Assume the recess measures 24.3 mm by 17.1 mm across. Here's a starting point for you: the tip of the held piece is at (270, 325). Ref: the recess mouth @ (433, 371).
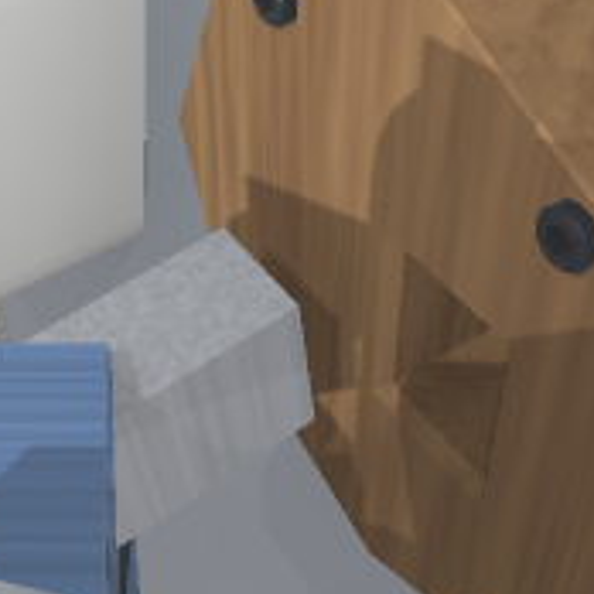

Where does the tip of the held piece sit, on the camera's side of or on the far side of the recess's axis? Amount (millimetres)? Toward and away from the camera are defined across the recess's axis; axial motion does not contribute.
far side, 14 mm
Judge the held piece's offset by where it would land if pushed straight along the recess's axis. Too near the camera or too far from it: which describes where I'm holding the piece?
Too far from it.
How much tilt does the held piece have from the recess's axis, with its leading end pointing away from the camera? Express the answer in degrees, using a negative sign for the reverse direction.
-6
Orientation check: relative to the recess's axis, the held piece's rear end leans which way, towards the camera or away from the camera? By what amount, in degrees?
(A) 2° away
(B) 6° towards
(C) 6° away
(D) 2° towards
C
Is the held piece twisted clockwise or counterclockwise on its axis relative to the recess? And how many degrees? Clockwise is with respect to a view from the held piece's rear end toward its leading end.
0°
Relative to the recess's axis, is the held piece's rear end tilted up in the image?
no
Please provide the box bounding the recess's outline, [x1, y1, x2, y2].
[380, 250, 497, 486]
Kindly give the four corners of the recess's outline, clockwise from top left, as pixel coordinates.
(393, 250), (497, 348), (471, 486), (380, 390)
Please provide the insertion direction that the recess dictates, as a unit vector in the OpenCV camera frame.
[0.82, -0.39, 0.41]
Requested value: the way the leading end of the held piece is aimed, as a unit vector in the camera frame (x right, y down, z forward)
[0.82, -0.48, 0.32]
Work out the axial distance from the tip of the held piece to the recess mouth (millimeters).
9 mm
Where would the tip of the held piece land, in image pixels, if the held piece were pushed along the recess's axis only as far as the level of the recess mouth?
(332, 293)
